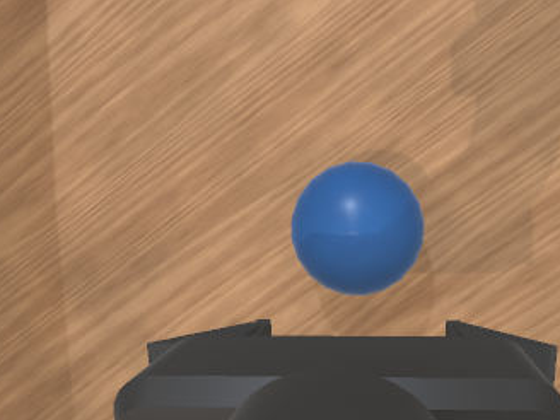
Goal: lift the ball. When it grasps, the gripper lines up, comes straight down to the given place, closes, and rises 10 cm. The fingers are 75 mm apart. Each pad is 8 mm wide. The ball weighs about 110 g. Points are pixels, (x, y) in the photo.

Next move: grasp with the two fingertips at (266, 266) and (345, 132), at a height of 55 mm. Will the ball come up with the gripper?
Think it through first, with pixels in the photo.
Way in: clear.
The fingers overlap it by 4 mm from their tips.
They meet a corner or a slope.
That's too steep for friction to hold.
Answer: No.
